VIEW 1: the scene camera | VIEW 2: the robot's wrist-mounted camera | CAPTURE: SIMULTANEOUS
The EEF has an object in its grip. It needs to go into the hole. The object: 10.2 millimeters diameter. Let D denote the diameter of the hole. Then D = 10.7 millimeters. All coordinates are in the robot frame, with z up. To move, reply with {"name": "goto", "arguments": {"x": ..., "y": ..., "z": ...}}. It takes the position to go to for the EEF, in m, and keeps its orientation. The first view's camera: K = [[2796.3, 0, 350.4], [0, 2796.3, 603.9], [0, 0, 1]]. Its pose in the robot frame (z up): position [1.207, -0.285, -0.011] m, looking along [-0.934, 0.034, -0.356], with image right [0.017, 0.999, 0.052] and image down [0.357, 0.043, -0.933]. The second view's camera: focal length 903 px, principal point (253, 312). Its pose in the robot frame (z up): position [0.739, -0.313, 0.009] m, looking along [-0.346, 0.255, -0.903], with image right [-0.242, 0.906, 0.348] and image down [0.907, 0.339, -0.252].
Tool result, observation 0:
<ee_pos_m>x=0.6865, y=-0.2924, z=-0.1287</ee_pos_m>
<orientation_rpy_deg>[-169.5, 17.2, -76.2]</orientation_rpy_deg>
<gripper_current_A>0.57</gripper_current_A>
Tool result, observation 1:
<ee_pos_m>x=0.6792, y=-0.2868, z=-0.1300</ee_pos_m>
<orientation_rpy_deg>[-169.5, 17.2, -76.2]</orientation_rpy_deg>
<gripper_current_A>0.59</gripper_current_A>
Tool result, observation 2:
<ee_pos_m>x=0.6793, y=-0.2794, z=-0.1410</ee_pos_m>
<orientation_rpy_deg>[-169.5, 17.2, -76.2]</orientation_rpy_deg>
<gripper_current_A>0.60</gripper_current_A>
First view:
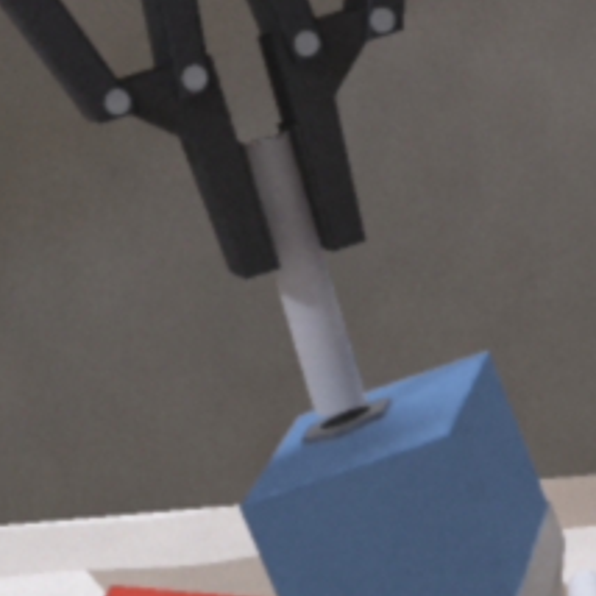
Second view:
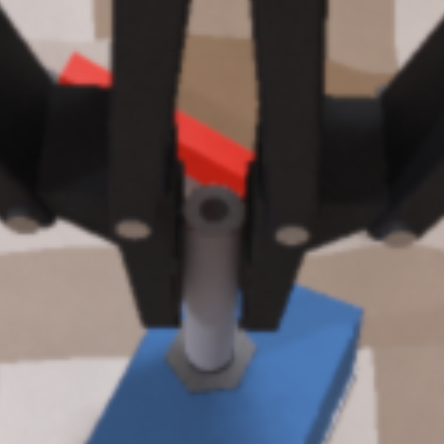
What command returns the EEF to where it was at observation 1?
{"name": "goto", "arguments": {"x": 0.6792, "y": -0.2868, "z": -0.1300}}
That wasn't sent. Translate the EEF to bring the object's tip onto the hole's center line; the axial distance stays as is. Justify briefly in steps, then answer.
Now at x=0.6793, y=-0.2794, z=-0.1410
Move by x=-0.0001, y=0.0000, z=0.0000
x: 0.6793 - 0.0001 = 0.6792
y: -0.2794 + 0.0000 = -0.2794
z: -0.1410 + 0.0000 = -0.1410
Answer: {"name": "goto", "arguments": {"x": 0.6792, "y": -0.2794, "z": -0.1410}}
